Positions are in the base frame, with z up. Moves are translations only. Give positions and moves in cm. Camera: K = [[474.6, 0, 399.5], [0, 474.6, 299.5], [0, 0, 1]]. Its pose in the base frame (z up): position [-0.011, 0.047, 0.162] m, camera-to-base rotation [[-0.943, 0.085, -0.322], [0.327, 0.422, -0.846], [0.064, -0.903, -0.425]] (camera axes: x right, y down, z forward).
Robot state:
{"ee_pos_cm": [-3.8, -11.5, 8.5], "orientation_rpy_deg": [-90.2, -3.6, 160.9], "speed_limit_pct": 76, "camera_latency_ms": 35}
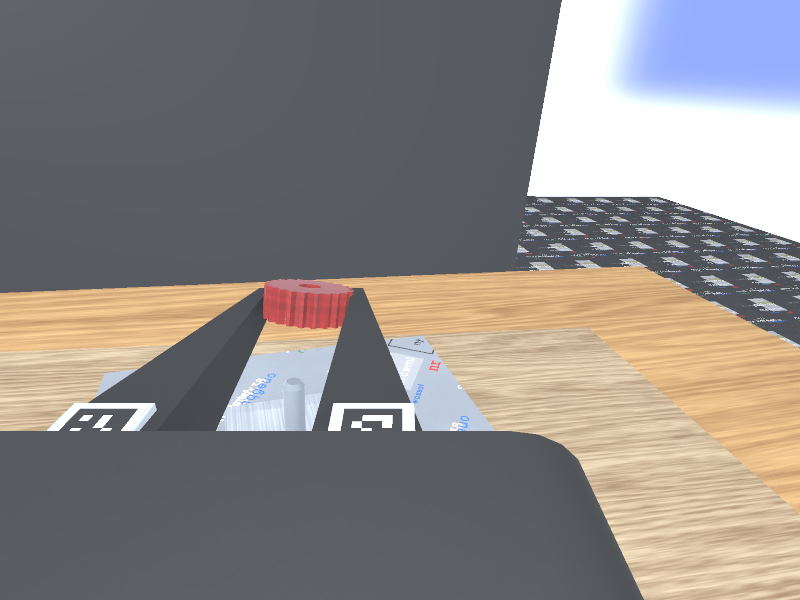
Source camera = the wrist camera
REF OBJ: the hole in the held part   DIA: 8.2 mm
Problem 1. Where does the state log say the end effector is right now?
[-3.8, -11.5, 8.5]
